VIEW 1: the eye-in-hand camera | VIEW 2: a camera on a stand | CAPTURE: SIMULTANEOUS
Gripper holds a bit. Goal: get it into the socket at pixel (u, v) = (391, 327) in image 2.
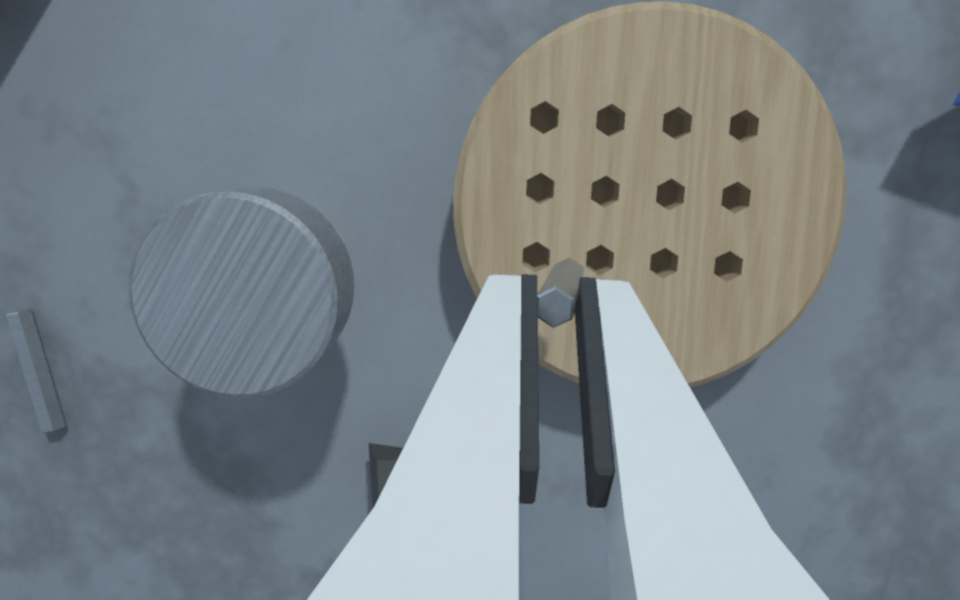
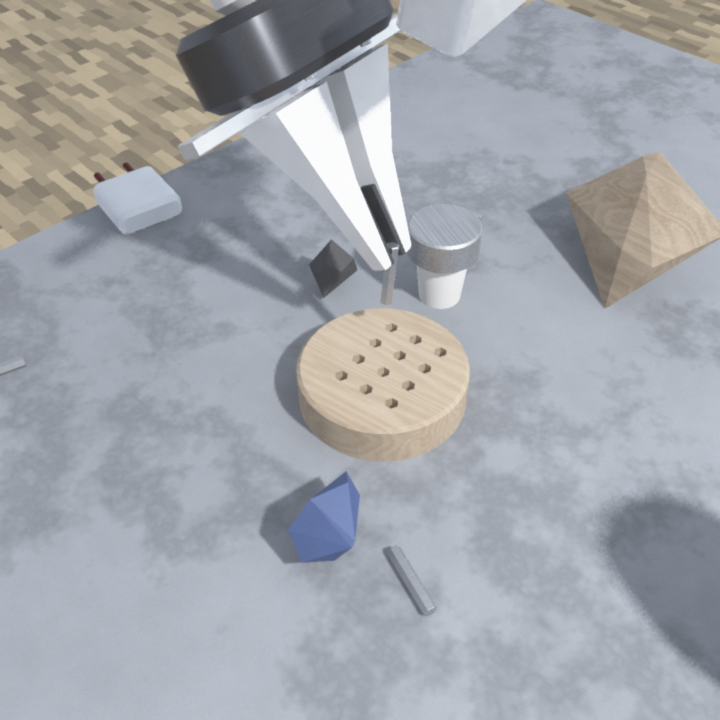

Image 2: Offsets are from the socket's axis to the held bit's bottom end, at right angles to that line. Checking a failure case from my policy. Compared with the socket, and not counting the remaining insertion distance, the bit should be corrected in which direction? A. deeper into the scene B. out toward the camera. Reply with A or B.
A
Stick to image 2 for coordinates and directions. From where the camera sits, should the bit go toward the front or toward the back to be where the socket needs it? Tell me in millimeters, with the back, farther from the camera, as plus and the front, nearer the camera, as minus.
+4.2 mm
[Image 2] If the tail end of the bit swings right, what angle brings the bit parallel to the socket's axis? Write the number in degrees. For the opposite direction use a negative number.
-5
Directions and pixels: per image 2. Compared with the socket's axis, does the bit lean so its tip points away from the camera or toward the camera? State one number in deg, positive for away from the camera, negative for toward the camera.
-7
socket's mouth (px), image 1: (536, 257)
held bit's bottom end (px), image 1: (568, 273)
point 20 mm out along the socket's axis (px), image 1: (540, 273)
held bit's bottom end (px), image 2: (386, 302)
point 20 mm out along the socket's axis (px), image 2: (392, 296)
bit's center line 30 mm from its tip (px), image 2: (392, 245)
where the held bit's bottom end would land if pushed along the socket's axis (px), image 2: (385, 333)
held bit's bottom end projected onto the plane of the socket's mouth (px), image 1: (560, 257)
